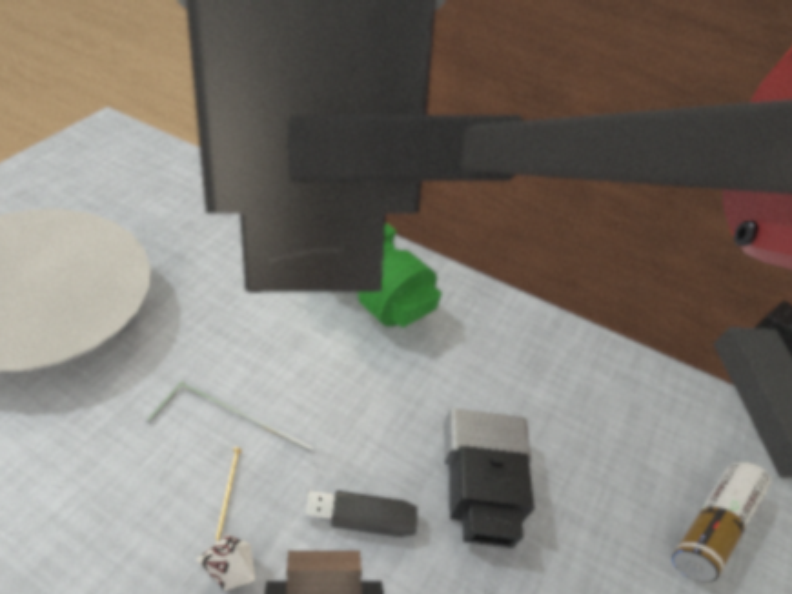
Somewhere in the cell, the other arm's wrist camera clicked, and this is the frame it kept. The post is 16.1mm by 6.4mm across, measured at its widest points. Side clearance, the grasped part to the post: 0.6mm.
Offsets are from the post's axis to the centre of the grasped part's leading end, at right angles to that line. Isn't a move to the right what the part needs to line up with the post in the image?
Yes

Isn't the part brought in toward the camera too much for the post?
No

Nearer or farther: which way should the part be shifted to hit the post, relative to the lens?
Nearer

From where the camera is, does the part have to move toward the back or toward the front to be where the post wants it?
front
